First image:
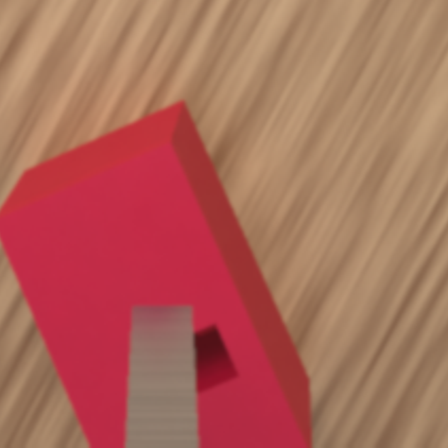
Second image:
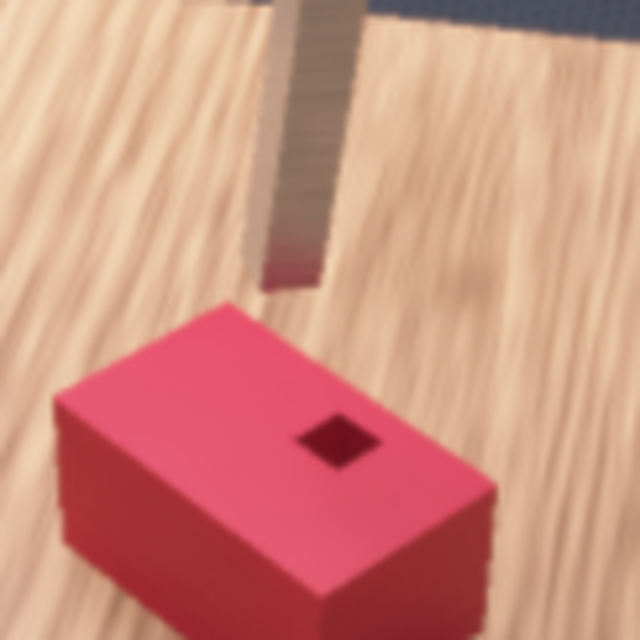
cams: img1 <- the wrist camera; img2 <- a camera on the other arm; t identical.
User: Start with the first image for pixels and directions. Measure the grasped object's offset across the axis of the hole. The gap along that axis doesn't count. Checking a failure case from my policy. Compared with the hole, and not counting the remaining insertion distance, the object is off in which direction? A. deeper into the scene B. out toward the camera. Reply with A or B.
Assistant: B

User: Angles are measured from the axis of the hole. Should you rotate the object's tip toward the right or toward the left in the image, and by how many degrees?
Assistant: Toward the right, 6°

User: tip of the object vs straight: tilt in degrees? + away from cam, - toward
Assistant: -2°

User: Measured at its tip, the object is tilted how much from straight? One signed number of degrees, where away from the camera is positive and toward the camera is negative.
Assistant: -2°

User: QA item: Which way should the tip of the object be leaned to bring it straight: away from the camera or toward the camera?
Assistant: The tip should be leaned 2° away from the camera.

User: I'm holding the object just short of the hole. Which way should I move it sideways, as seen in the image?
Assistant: Right.

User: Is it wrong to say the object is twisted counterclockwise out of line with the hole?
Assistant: Yes

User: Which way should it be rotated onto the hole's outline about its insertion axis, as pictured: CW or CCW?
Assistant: CCW
